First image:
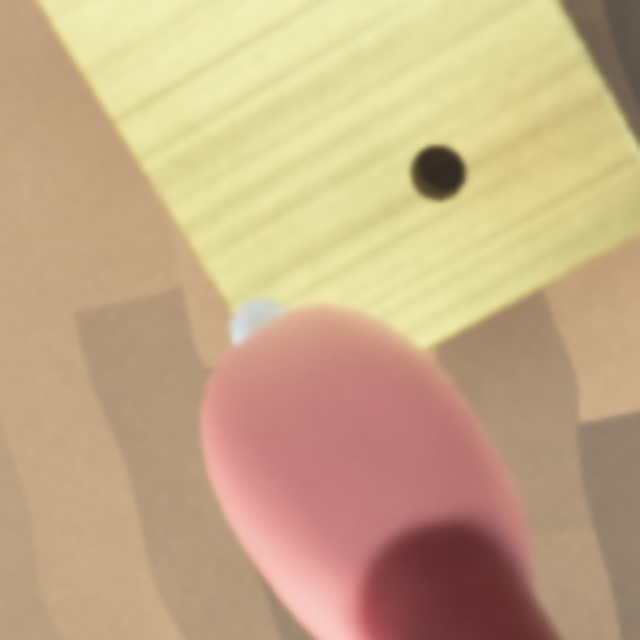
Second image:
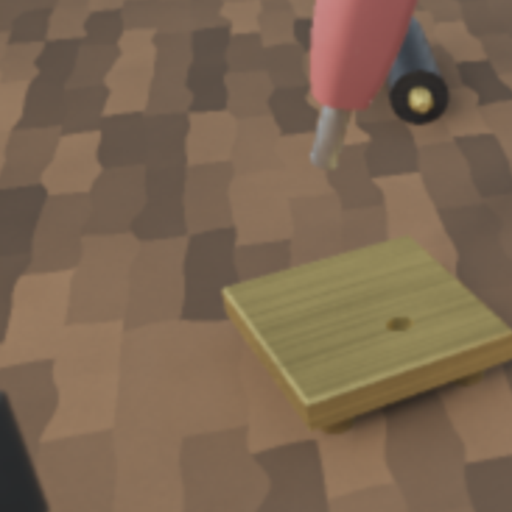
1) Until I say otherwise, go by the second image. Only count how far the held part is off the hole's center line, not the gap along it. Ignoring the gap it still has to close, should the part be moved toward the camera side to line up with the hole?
No
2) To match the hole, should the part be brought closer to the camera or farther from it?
Farther
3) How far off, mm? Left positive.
7.8 mm
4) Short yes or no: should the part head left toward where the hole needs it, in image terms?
No
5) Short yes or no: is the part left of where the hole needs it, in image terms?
Yes
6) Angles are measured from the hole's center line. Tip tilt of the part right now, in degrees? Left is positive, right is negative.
+19°
